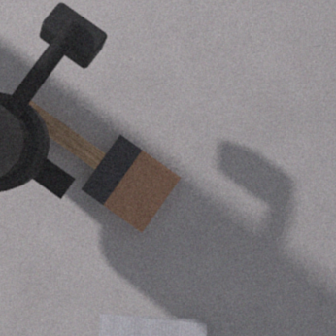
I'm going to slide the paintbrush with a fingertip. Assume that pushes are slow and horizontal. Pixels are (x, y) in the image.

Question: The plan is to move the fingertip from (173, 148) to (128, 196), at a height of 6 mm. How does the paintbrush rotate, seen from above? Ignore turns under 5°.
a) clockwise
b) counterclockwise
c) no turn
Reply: a
